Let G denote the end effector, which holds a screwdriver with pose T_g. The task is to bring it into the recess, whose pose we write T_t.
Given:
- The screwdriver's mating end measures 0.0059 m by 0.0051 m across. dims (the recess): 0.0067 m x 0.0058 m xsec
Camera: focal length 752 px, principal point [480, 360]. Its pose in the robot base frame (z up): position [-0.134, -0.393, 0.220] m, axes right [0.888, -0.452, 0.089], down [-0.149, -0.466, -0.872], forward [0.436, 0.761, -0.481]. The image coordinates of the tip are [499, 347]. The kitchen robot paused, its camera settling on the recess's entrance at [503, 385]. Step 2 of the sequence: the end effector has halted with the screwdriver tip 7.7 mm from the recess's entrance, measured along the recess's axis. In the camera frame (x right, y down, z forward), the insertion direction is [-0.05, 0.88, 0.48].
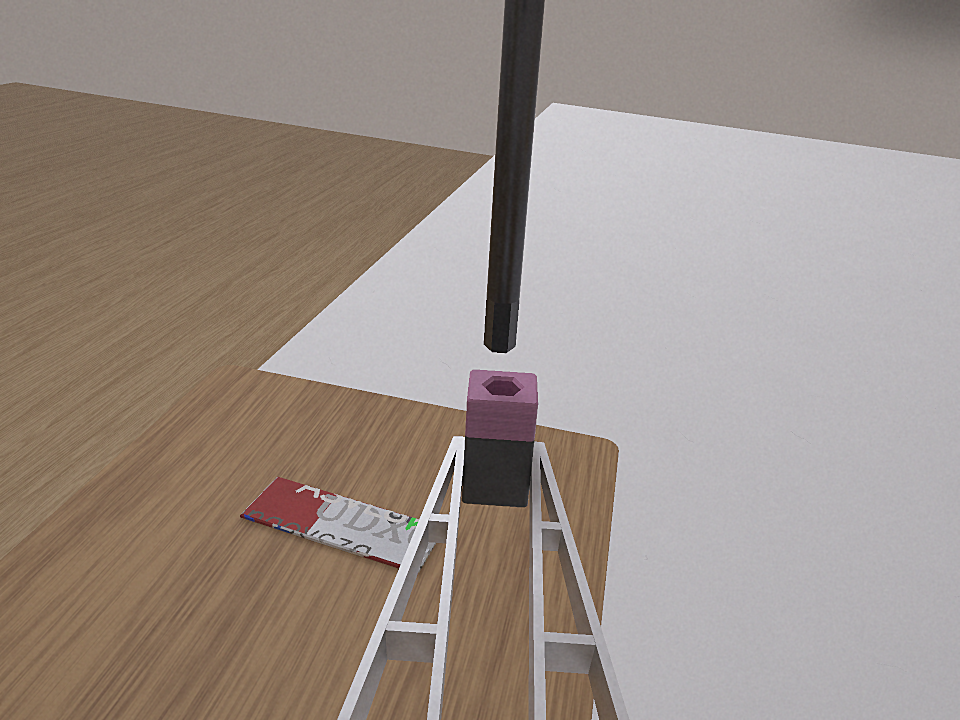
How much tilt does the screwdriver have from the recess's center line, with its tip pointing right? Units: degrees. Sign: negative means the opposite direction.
0.0
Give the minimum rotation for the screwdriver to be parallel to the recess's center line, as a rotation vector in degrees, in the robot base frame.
[0, 0, 0]
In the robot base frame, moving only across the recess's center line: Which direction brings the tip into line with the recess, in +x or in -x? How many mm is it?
+x, 0.8 mm
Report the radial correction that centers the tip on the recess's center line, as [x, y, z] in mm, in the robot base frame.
[0.8, -1.1, 0.0]
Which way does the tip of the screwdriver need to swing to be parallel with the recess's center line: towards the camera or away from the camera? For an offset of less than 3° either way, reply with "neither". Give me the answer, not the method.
neither
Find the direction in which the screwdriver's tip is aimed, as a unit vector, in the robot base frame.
[0.03, -0.02, -1.00]
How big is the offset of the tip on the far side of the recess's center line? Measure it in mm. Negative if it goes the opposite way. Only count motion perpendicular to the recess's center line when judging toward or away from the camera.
+0.6
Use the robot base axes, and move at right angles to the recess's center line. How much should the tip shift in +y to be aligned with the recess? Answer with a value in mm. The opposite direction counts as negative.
-1.1
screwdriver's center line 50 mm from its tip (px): [520, 52]
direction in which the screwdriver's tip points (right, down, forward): [-0.05, 0.88, 0.47]
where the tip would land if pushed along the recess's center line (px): [496, 383]
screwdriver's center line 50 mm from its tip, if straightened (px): [520, 52]
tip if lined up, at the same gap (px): [506, 349]
